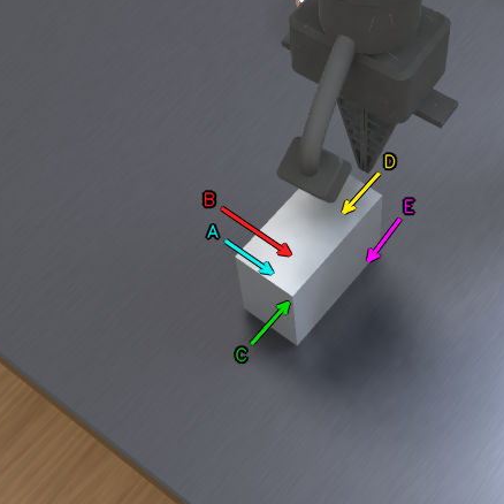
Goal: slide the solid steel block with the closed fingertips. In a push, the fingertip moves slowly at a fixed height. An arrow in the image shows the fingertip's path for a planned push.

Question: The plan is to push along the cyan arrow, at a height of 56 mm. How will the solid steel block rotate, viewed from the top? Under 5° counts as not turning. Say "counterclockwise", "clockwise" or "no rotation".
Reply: counterclockwise
